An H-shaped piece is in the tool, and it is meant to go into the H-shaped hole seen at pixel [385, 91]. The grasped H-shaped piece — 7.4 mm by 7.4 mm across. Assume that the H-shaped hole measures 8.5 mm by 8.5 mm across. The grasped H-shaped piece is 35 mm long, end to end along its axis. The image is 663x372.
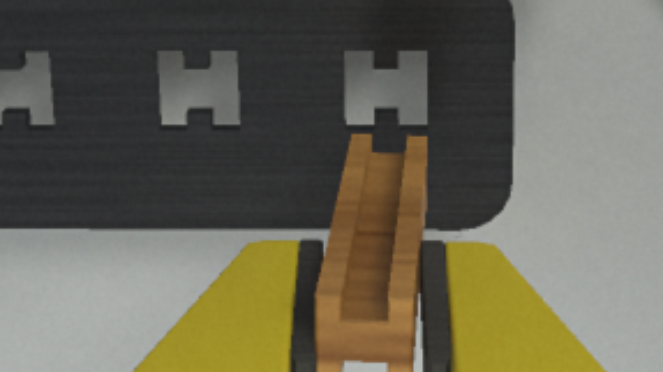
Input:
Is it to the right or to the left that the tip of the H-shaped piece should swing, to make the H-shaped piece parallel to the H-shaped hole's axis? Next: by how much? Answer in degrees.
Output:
left, 1 degree

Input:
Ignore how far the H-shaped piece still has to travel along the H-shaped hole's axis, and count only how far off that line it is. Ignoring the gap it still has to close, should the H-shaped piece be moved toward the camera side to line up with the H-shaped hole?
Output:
Yes

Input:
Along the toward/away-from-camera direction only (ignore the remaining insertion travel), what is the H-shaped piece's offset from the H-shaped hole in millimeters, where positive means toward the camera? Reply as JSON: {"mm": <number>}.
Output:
{"mm": -6.7}

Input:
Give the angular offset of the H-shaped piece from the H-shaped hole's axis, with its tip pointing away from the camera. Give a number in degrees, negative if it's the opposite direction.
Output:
-2

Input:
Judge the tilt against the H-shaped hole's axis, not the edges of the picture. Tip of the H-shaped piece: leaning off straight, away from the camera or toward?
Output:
Toward

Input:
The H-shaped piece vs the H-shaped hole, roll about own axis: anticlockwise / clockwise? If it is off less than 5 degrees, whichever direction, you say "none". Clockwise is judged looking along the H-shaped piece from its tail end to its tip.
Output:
none
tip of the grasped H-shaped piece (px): (389, 169)
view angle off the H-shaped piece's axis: 22 degrees
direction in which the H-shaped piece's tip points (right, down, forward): [0.07, -0.30, 0.95]
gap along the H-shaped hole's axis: 4.5 mm
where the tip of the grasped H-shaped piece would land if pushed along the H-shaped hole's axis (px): (390, 154)
